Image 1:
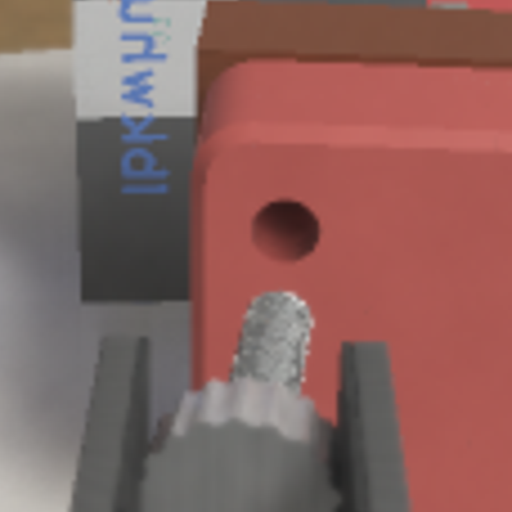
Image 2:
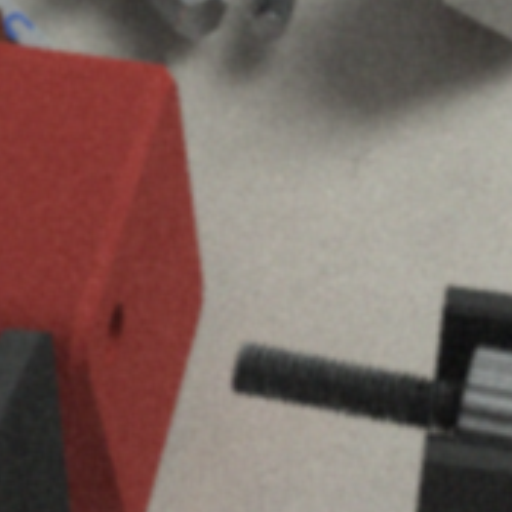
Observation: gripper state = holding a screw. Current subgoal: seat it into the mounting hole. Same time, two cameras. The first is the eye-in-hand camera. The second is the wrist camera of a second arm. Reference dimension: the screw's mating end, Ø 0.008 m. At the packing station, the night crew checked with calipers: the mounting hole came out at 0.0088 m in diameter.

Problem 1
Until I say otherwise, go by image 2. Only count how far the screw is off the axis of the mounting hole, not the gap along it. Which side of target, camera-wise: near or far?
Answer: Far.
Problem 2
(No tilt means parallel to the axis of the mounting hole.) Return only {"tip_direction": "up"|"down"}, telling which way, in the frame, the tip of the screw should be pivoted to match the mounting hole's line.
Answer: {"tip_direction": "down"}
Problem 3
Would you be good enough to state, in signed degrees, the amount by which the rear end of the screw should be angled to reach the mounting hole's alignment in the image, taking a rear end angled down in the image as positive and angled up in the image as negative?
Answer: -2°
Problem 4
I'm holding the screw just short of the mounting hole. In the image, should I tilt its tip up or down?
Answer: Down
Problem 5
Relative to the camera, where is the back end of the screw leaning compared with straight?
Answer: Toward the camera
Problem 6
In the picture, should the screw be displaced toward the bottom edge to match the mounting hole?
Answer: No
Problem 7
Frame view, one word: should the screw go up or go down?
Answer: up
